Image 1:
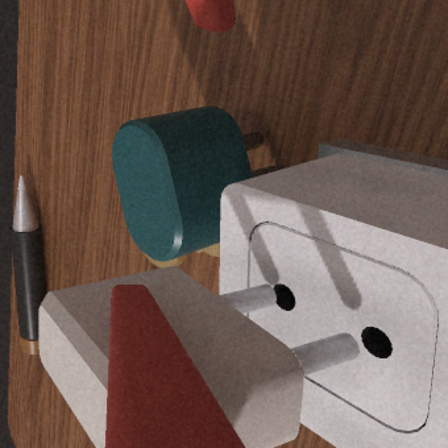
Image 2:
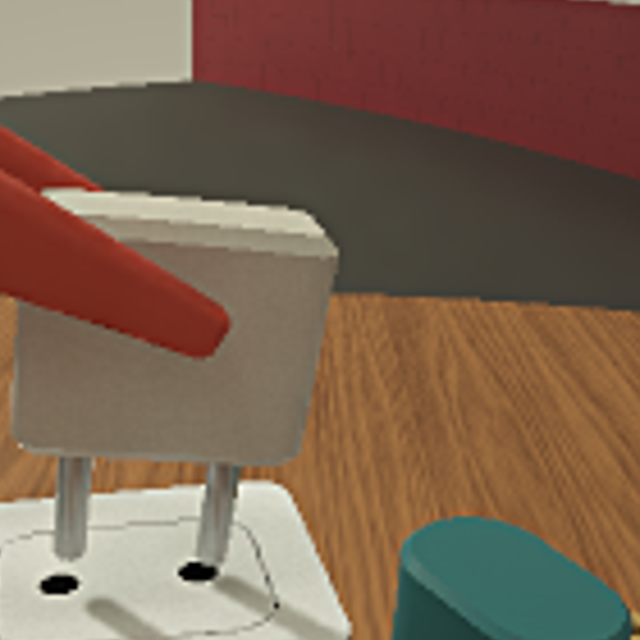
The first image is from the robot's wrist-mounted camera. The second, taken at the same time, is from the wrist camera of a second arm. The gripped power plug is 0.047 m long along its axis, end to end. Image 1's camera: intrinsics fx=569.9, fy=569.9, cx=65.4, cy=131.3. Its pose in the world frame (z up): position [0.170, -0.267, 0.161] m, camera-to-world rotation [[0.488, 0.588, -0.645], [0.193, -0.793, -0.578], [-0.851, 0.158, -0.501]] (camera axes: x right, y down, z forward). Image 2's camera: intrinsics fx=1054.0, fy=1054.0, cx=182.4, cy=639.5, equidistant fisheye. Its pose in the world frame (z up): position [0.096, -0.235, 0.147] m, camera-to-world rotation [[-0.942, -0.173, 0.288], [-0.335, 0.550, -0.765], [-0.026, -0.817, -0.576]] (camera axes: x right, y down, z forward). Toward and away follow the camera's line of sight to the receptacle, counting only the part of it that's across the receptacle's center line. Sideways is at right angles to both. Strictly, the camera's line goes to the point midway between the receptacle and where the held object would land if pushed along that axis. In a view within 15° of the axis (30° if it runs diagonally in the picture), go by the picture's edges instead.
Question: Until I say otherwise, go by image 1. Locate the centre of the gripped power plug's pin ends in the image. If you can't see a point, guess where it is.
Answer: (307, 317)
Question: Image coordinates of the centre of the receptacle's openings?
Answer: (326, 318)
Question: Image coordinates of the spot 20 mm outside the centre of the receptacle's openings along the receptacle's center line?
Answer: (253, 356)
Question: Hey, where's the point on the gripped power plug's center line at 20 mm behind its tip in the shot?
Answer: (219, 342)
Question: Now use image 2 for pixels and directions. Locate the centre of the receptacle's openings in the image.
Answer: (128, 578)
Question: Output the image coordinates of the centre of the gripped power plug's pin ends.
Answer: (139, 556)
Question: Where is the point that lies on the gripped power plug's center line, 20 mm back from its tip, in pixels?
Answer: (155, 422)
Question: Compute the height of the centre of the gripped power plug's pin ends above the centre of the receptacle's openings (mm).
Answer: 3.5
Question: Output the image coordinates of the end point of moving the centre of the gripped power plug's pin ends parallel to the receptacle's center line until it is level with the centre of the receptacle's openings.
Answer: (141, 579)
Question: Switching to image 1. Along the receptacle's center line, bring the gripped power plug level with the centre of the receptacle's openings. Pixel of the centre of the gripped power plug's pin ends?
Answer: (319, 311)
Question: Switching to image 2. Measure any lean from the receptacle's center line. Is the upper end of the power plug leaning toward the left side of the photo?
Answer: No
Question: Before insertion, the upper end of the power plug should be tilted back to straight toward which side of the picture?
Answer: Left
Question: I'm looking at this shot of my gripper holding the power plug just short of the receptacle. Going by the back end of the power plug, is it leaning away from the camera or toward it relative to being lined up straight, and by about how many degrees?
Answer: Toward the camera, 2°
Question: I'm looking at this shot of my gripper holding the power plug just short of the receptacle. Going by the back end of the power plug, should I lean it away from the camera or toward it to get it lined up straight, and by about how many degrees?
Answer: Away from the camera, 2°
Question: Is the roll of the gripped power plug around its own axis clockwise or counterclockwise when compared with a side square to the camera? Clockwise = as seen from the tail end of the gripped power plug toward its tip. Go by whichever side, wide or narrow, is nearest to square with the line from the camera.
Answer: counterclockwise
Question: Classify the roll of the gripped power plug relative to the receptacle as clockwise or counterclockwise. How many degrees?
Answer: 1° clockwise
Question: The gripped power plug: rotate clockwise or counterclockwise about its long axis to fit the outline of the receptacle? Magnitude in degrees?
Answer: 1° counterclockwise
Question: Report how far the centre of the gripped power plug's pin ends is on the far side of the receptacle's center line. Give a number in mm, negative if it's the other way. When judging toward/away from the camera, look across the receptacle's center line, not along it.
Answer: -0.5
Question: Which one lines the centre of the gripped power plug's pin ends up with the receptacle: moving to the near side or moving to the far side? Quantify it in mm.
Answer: 0.5 mm to the far side
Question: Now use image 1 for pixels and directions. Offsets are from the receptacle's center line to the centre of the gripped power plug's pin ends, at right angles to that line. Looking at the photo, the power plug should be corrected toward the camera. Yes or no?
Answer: Yes
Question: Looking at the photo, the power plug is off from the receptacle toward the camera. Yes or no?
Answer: No
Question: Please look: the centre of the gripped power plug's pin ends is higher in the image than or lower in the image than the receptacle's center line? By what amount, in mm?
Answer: 1.5 mm higher
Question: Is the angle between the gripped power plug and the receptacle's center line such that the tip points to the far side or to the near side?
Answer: near side
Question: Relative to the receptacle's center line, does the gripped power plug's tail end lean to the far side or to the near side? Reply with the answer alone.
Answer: far side
